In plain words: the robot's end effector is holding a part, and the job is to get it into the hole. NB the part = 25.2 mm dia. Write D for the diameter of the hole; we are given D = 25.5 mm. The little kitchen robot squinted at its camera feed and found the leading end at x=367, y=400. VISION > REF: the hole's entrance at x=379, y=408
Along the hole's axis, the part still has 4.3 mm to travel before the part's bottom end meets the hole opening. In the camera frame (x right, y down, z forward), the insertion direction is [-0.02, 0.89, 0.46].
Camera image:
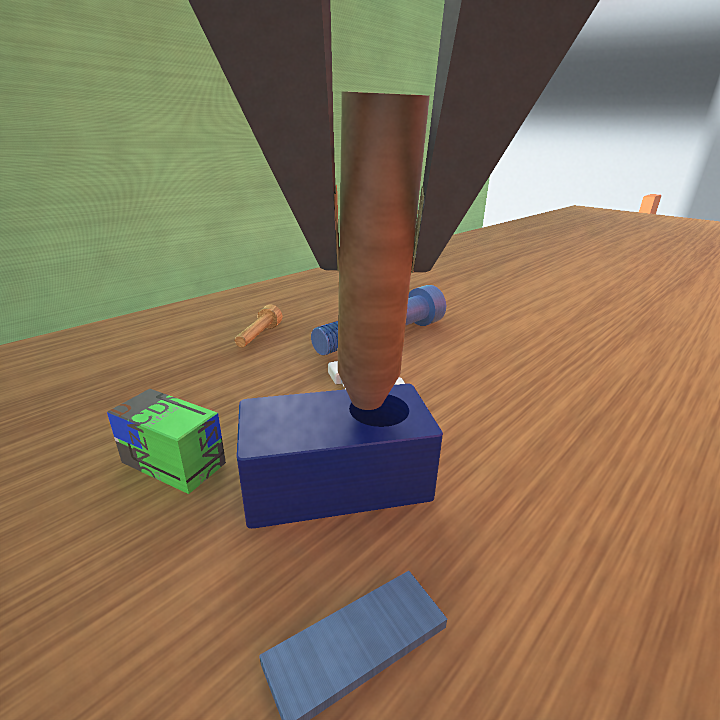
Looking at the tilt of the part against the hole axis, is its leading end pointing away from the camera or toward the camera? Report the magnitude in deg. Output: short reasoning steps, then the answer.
If it were straight, the part would be seen about 57° from end-on
It's seen about 53° from end-on
Its tail end leans 57 - 53 = 4° toward the camera, so its leading end points away from the camera
=> Away, 4 deg
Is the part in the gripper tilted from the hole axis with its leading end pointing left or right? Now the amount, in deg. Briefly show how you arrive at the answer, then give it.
Leading end at x=367, y=400
50 mm back along its center line: x=373, y=288
If it were straight, that would be at x=370, y=284
The difference has a component of 3.3 px right
At about 2.76 px/mm, that's 3.3 / 2.76 = 1.2 mm
Its tail end leans asin(1.2 / 50) = 1° that way, so its leading end points left
=> Left, 1 deg
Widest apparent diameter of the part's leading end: 32 px
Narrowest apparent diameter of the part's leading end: 19 px
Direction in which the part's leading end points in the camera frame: [-0.04, 0.85, 0.52]
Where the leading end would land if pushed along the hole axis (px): x=366, y=408
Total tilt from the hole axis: 4 deg
